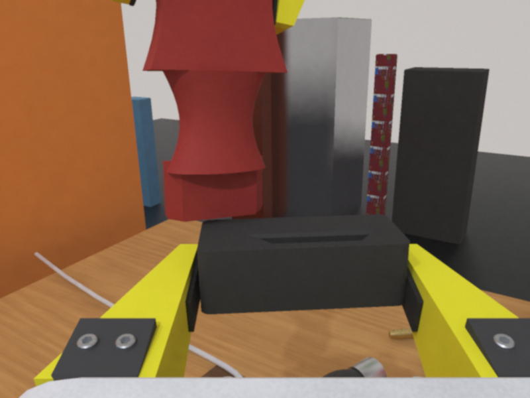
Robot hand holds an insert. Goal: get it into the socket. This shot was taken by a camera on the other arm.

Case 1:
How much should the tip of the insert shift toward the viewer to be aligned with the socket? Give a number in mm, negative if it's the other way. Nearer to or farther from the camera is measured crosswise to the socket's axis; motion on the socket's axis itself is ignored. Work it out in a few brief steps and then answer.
Tip at (218,216), socket at (315,236)
Gap along the axis ≈ 1.5 mm
Pushed straight in, it lands at (218,220)
Its miss has a component of 18.0 px away from the viewer
Scale that way ≈ 1.18 px/mm
Offset = 18.0 / 1.18 = 15.3 mm
Final answer: 15.3

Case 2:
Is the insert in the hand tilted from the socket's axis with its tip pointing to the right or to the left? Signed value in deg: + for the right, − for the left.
-1

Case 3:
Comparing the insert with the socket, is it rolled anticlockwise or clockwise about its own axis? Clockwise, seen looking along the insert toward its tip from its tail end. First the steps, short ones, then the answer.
Across its tip, its midline runs from (172,220) to (261,211)
Matched to the socket, that would run from (171,216) to (265,215)
So it's rolled about 20° anticlockwise
Final answer: Anticlockwise

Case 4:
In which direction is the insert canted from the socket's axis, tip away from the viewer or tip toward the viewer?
Toward
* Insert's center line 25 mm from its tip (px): (217,137)
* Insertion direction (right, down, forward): [0.01, 0.95, 0.30]
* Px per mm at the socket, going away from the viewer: 1.4
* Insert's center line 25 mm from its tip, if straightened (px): (215,137)
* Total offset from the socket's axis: 32.9 mm
